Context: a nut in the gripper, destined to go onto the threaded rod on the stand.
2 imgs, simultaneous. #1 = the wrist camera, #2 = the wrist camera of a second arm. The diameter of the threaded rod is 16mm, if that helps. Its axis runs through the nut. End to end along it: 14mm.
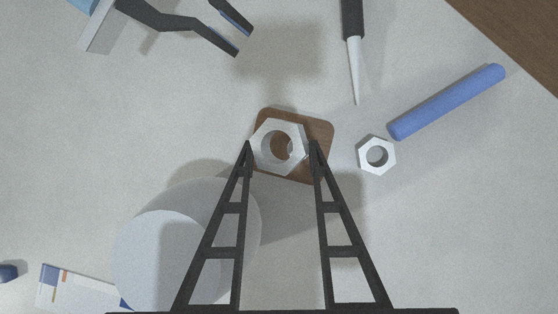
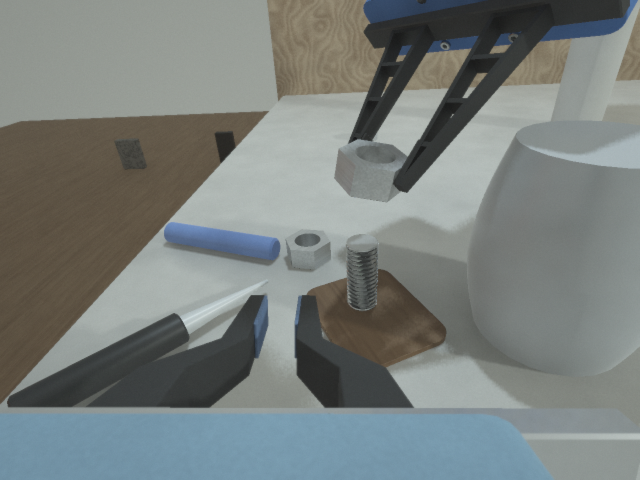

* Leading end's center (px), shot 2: (368, 184)
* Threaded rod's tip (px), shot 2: (362, 241)
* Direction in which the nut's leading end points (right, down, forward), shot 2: [-0.11, 0.79, 0.60]
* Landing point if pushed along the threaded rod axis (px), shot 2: (368, 249)
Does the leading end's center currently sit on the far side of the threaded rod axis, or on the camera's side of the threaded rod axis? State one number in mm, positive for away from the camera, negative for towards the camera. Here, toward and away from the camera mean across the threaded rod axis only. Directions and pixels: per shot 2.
-6.7
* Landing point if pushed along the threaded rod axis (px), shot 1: (288, 144)
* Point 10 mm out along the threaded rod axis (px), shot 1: (298, 149)
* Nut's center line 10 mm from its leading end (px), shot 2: (373, 162)
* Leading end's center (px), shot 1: (284, 145)
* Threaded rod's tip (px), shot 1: (298, 148)
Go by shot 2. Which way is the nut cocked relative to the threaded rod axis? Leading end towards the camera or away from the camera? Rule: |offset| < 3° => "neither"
Away
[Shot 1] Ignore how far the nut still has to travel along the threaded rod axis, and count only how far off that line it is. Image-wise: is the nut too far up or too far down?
Too far up
